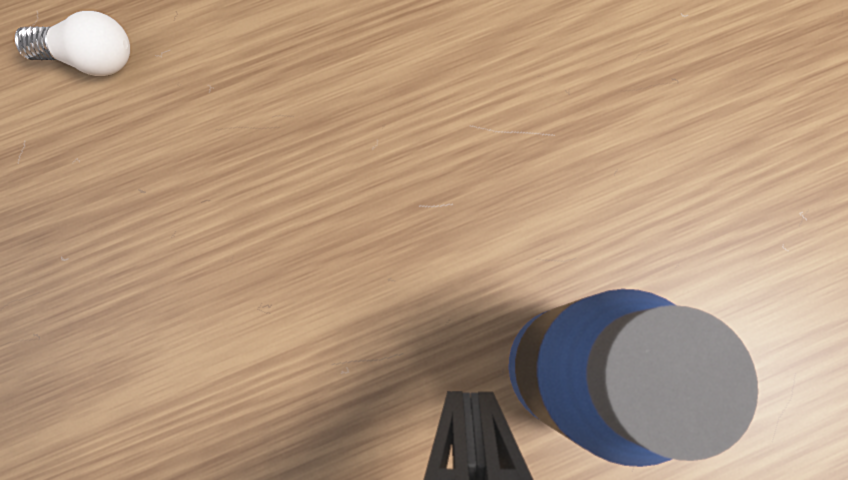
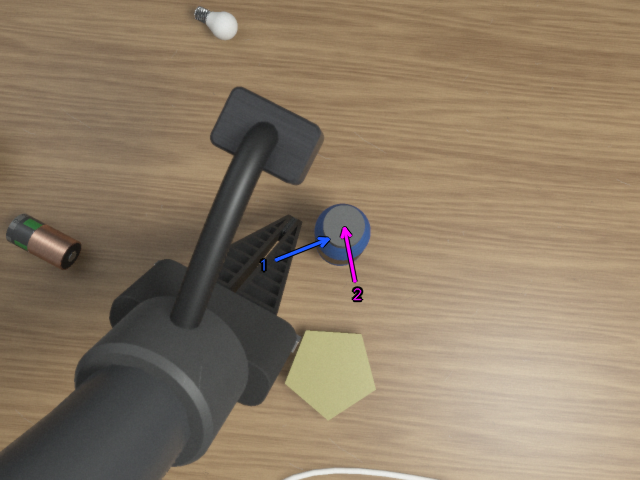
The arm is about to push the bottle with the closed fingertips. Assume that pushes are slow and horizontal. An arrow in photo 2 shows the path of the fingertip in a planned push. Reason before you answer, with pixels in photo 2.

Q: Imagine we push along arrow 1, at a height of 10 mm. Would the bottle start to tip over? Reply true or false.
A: Center of mass: [341, 235]
Path: [276, 259] to [327, 239]
The push is 10 mm up, and the edge of the base is 20 mm past the center of mass.
Tipping takes table friction over about 2.0, and most tables have less.
Answer: false
